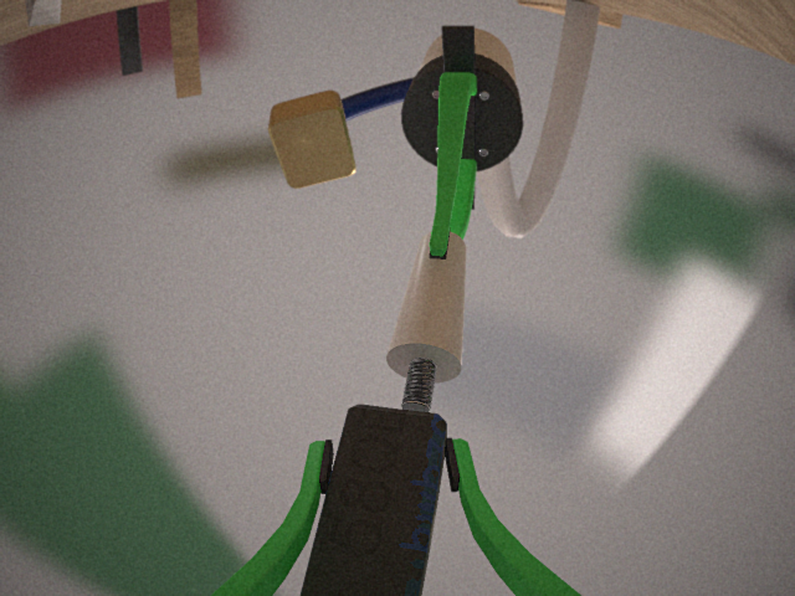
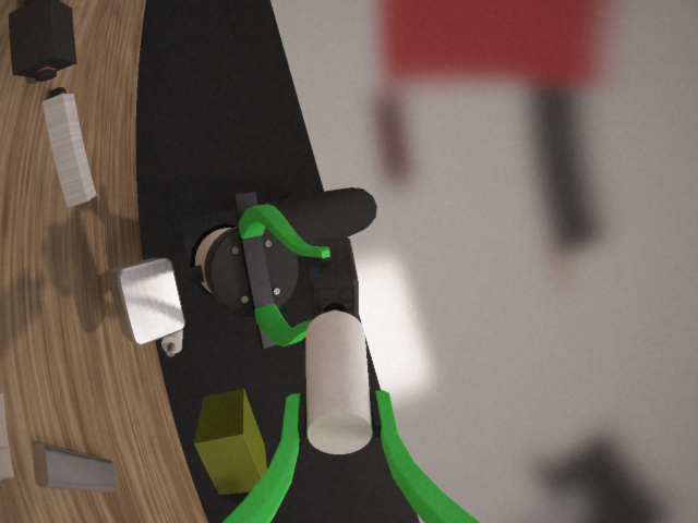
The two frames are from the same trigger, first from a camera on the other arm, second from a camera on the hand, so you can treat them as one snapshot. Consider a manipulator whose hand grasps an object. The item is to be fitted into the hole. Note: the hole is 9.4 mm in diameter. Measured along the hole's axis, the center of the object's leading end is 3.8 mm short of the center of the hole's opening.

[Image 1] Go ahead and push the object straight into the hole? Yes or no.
Yes. It's lined up and straight, so push it straight in.
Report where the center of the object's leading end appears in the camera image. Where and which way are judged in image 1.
(415, 409)
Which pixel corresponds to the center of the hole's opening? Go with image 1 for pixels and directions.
(413, 422)
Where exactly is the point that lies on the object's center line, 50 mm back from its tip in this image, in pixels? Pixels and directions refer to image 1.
(439, 270)
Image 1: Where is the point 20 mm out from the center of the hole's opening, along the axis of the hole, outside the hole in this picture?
(424, 357)
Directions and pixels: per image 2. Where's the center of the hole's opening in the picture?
(334, 313)
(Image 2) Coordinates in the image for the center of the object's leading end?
(334, 318)
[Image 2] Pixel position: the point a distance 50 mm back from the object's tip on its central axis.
(338, 405)
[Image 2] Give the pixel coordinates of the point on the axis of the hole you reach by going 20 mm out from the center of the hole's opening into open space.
(335, 340)
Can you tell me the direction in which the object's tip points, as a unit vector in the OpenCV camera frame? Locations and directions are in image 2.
[-0.05, -0.35, 0.93]
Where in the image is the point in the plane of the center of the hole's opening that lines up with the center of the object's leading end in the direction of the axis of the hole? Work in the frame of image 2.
(334, 313)
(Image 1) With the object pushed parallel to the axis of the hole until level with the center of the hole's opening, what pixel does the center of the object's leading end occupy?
(413, 422)
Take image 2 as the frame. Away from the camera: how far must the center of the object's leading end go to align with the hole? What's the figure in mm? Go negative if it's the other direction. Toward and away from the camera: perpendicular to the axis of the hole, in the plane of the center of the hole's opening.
0
